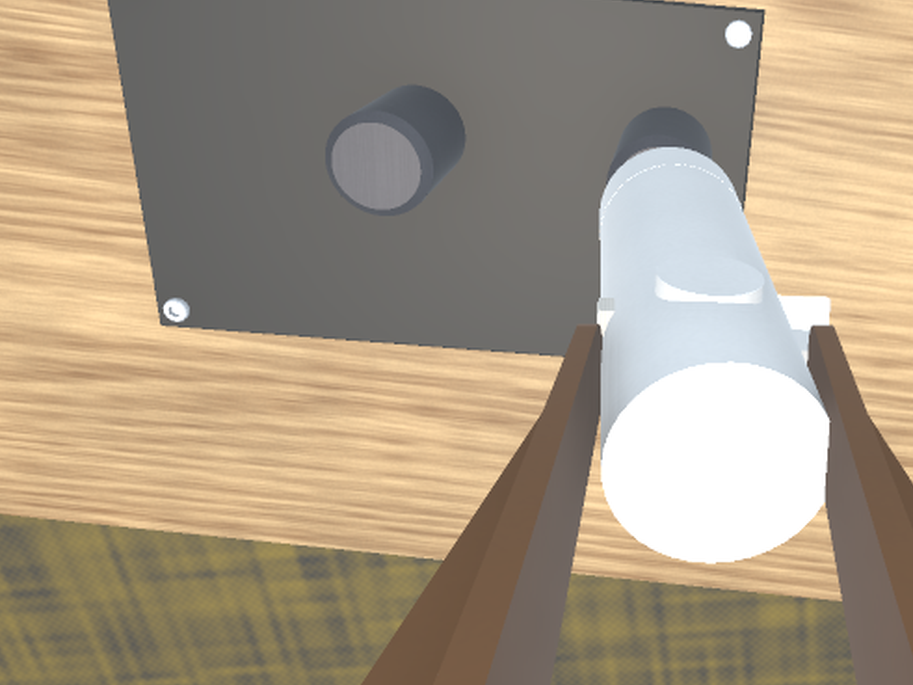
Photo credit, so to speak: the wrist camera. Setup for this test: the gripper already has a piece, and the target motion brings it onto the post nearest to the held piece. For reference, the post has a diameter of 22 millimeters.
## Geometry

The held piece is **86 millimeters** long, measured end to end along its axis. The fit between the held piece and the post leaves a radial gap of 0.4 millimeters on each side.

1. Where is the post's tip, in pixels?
(658, 190)

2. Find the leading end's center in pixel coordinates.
(669, 215)

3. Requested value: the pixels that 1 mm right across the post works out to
4.9

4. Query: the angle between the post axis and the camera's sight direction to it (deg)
16°

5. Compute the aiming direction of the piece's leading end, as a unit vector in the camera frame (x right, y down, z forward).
[-0.10, -0.44, 0.89]

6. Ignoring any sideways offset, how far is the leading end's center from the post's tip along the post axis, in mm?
17.1 mm

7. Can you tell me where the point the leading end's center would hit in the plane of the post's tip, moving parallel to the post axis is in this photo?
(672, 190)

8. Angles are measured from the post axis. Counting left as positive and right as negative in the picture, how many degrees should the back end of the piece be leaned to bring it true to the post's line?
6°

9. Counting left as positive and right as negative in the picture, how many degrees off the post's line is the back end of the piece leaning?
-6°

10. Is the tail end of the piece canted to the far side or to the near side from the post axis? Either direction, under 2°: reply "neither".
neither

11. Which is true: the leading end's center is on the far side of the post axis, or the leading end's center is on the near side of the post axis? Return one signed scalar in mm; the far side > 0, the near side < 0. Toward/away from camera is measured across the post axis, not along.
-0.5

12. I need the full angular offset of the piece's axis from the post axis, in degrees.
6°
